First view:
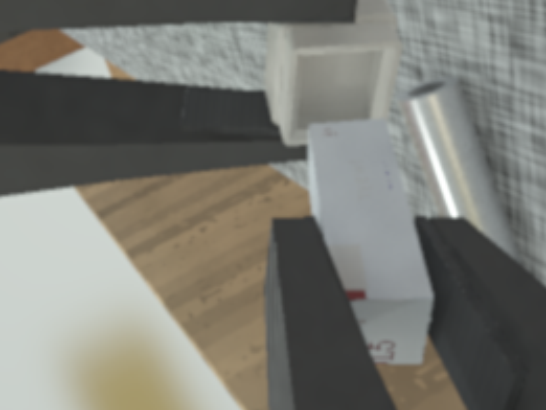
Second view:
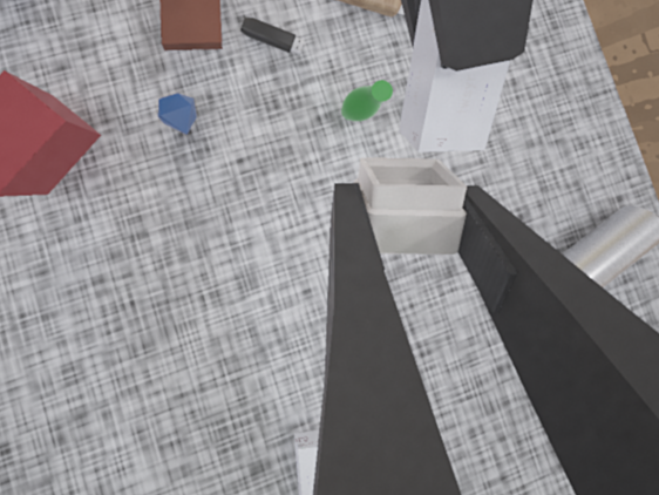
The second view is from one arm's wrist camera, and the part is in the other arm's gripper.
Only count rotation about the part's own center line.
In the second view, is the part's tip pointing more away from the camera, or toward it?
Away

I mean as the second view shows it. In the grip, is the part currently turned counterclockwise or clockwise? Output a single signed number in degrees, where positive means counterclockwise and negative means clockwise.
10

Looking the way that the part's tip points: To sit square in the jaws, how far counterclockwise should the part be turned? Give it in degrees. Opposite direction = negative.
-10
